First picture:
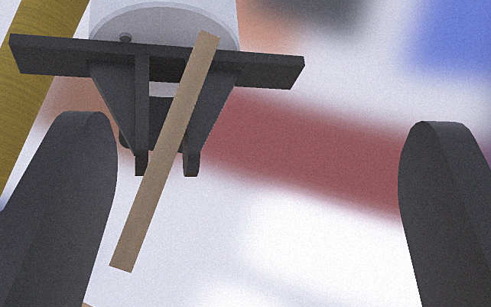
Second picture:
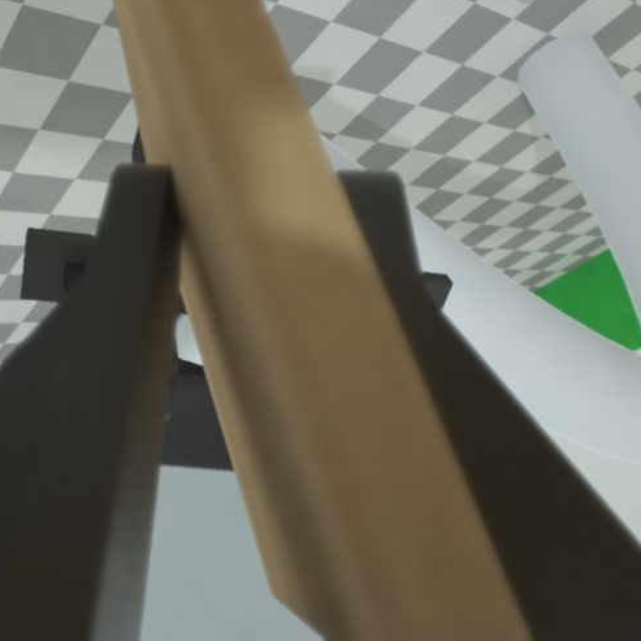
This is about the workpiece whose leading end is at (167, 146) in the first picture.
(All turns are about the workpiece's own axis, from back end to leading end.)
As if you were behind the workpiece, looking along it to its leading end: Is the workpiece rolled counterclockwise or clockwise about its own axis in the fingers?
Counterclockwise
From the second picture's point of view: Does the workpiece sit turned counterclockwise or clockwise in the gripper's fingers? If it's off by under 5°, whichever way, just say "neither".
Counterclockwise
